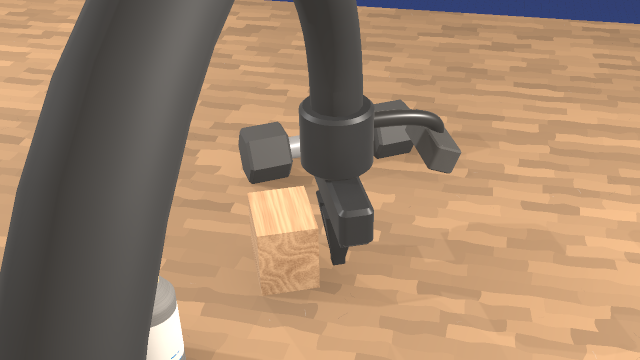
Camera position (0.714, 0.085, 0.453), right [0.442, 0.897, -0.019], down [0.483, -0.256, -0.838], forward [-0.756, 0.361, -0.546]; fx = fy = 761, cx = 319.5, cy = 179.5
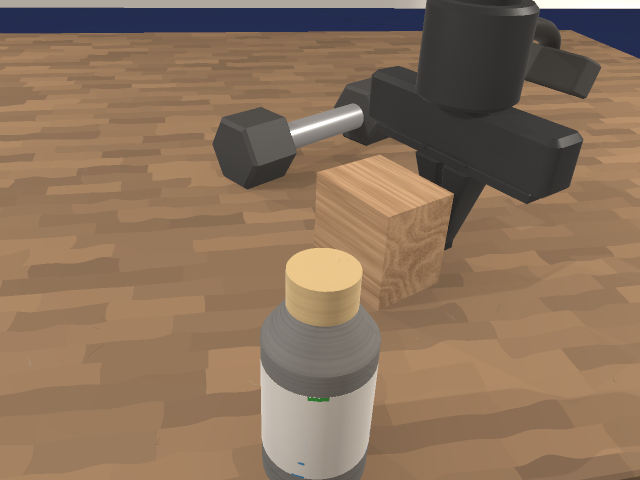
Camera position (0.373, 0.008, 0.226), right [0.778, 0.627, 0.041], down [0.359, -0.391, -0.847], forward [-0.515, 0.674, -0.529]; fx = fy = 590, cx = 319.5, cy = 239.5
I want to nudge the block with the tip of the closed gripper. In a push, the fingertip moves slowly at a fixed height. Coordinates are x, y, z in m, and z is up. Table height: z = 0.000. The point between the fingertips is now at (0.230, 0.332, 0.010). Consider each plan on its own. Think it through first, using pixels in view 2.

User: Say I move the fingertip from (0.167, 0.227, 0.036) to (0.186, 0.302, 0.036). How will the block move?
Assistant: Center of mass: (378, 228)
Path: (268, 242) to (366, 208)
Looking along the push, its line passes 0.021 m left of the center of mass.
Pushing on the left turns it clockwise.
Answer: It slides, and turns clockwise by about 40° (seen from above).

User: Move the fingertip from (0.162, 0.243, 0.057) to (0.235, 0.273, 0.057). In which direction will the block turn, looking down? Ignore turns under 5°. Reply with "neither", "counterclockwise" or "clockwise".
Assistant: Center of mass: (378, 228)
Path: (281, 199) to (409, 222)
Looking along the push, its line passes 0.027 m right of the center of mass.
Pushing on the right turns it counterclockwise.
Answer: counterclockwise

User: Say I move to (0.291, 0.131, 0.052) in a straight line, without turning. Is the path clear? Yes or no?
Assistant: Path of the gripper's tip: (439, 246) to (337, 429)
Height above the table: 0.010 m to 0.052 m
After 0.010 m, a finger hits the block at (440, 187).
Answer: No

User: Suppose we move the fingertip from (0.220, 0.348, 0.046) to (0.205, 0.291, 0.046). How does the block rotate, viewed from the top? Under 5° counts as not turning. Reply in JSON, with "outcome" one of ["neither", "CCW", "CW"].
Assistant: Center of mass: (378, 228)
Path: (446, 187) to (382, 210)
The line of the push goes through the center of mass.
That leaves almost no lever to turn it.
Answer: {"outcome": "neither"}

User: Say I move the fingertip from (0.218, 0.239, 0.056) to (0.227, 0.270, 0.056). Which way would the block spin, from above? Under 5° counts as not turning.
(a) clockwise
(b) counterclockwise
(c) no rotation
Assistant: Center of mass: (378, 228)
Path: (351, 236) to (395, 220)
Looking along the push, its line passes 0.026 m right of the center of mass.
Pushing on the right turns it counterclockwise.
Answer: b

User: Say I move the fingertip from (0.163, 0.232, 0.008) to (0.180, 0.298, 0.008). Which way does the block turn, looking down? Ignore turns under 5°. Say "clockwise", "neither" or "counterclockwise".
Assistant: Center of mass: (378, 228)
Path: (270, 272) to (352, 242)
Looking along the push, its line passes 0.026 m left of the center of mass.
Pushing on the left turns it clockwise.
Answer: clockwise

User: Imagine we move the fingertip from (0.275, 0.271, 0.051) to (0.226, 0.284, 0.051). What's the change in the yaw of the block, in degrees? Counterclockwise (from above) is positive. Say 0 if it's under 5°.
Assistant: Center of mass: (378, 228)
Path: (470, 258) to (405, 218)
The line of the push goes through the center of mass.
That leaves almost no lever to turn it.
Answer: 0

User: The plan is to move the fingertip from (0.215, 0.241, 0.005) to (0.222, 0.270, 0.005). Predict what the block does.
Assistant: Center of mass: (378, 228)
Path: (342, 303) to (379, 287)
Looking along the push, its line passes 0.022 m right of the center of mass.
Pushing on the right turns it counterclockwise.
Answer: It slides, and turns counterclockwise by about 10° (seen from above).
